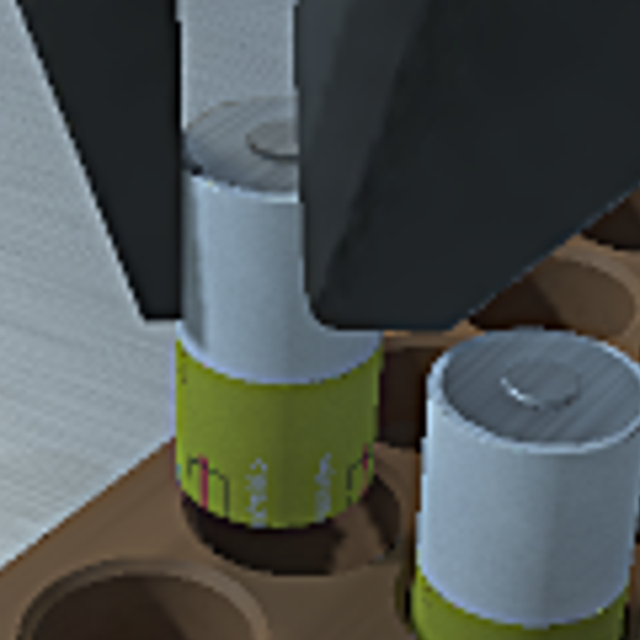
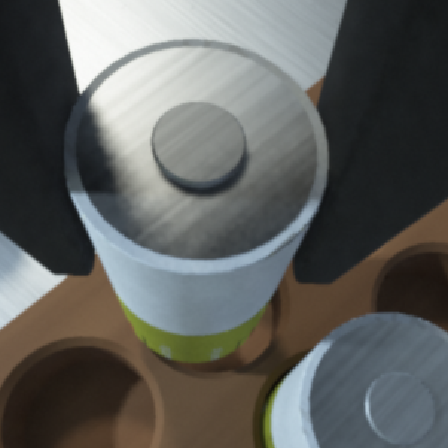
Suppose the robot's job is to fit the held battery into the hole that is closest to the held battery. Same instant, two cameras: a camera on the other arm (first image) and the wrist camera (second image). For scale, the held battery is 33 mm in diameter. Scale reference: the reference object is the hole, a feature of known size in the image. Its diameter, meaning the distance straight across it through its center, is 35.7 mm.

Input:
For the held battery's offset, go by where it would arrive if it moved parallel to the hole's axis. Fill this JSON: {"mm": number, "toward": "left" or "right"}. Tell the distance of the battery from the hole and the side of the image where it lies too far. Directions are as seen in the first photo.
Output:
{"mm": 4.3, "toward": "left"}

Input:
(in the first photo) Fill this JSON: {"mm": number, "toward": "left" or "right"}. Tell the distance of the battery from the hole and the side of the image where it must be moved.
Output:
{"mm": 4.3, "toward": "right"}

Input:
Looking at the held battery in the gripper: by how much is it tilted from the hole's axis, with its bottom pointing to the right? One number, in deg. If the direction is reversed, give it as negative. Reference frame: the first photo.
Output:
-1

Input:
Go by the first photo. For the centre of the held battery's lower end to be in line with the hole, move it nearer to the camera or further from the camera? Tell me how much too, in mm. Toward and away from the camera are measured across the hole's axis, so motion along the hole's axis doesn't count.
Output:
further, 2.1 mm

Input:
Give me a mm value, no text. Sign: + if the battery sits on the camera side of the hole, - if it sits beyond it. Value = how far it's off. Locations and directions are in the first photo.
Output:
2.1

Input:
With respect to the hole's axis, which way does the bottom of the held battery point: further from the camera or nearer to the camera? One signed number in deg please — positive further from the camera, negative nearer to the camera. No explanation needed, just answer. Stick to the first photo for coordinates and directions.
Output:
1
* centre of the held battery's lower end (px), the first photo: [273, 466]
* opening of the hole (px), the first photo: [297, 503]
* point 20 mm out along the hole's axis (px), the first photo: [300, 407]
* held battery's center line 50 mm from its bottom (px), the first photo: [283, 208]
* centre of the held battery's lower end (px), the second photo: [194, 293]
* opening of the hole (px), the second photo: [213, 301]
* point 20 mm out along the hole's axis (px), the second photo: [215, 273]
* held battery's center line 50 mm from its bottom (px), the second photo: [197, 190]
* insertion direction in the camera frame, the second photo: [-0.07, 0.30, 0.95]
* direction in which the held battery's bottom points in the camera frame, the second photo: [-0.08, 0.27, 0.96]
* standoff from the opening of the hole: 9.3 mm
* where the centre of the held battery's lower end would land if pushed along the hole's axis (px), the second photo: [194, 305]
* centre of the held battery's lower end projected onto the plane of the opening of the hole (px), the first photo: [272, 509]

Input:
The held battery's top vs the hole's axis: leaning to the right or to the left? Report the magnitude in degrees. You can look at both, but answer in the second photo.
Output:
right, 1 degree
